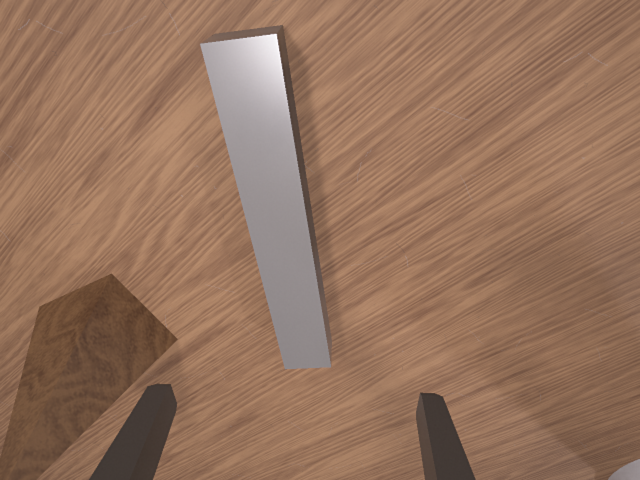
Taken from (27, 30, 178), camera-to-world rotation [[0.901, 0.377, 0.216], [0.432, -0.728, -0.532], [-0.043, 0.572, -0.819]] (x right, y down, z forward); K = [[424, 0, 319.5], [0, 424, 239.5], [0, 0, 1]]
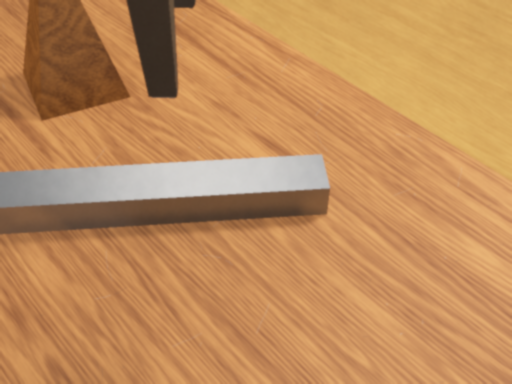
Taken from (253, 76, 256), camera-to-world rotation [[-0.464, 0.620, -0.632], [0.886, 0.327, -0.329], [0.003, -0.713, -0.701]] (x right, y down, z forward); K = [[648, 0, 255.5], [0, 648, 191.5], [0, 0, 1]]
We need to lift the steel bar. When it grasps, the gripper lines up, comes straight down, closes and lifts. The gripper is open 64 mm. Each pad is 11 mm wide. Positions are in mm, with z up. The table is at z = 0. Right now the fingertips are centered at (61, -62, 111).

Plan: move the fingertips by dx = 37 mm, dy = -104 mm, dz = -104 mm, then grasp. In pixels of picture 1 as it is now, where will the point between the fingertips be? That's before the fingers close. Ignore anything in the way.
(297, 357)

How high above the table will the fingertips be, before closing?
7 mm

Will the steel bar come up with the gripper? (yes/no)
no

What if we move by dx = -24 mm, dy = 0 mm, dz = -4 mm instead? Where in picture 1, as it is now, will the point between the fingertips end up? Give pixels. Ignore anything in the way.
(210, 357)

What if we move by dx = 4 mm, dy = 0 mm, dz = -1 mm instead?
(307, 398)

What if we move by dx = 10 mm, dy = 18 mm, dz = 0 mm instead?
(361, 370)

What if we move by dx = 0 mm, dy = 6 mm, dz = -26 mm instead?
(308, 314)

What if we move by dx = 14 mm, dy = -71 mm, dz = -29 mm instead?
(262, 437)

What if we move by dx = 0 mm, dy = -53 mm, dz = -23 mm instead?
(243, 419)

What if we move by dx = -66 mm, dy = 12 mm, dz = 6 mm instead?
(14, 297)
